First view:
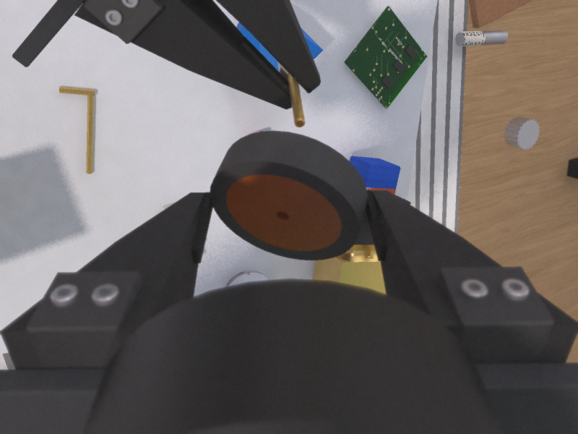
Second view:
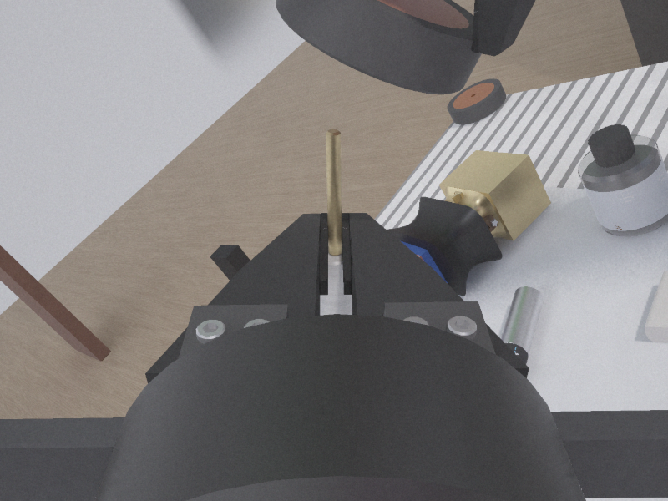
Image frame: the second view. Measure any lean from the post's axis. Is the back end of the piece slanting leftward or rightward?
It slants rightward.

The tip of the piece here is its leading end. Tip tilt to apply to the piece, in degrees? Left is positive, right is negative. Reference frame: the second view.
-23°

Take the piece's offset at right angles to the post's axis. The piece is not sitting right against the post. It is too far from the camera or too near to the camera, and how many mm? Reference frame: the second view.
Too far from the camera, by 6.3 mm.

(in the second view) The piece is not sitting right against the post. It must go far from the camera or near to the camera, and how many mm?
Near to the camera, by 6.3 mm.

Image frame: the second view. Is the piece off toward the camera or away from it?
away

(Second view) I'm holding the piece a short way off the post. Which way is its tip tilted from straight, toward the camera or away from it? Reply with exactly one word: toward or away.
away

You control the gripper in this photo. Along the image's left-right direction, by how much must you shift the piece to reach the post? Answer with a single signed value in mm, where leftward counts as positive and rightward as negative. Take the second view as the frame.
+9.4 mm

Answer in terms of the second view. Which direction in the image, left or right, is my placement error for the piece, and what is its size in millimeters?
Right, 9.4 mm
